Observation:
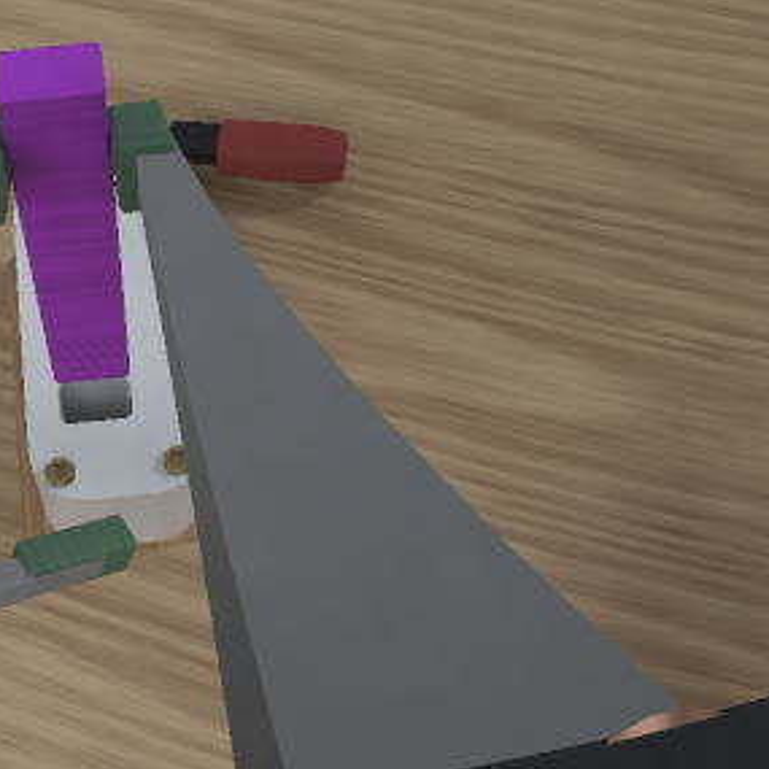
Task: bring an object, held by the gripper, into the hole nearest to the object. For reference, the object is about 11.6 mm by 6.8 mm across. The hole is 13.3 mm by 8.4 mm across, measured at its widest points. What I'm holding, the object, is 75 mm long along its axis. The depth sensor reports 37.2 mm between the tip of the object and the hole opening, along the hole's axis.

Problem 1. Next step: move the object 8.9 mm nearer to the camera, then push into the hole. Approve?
Not yet. That move goes the wrong way. Move the object 8.9 mm further from the camera. Then slide it straight in.
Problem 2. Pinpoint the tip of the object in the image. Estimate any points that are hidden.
[90, 361]
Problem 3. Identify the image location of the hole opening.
[95, 399]
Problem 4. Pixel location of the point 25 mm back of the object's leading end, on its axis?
[80, 288]
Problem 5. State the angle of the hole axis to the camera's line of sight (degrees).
22
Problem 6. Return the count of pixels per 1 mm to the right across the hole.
5.5
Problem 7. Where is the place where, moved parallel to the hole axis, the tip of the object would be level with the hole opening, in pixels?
[103, 444]
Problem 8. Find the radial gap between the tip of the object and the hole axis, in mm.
8.9
